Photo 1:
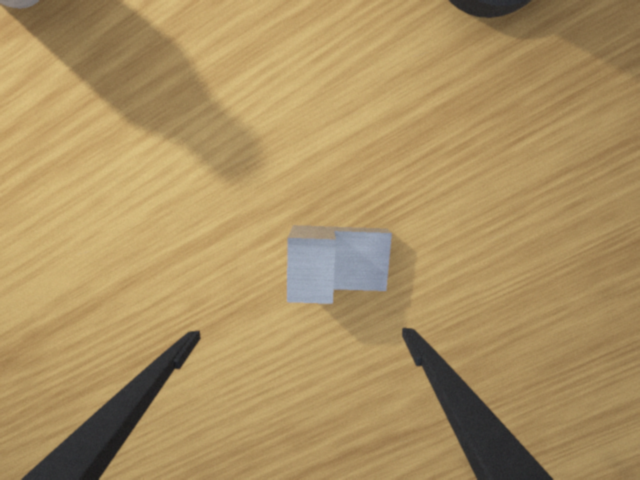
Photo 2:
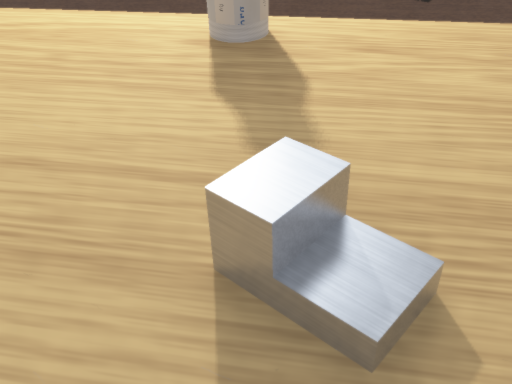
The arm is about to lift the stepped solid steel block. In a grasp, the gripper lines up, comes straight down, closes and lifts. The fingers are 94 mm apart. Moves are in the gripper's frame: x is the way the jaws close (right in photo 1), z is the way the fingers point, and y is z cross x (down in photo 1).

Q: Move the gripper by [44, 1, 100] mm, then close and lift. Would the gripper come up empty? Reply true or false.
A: true

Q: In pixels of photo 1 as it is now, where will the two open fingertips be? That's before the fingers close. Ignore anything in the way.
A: [304, 264] and [424, 262]

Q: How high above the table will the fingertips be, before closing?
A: 16 mm

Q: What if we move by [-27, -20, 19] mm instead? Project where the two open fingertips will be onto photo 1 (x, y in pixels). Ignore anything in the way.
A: [157, 279] and [341, 277]
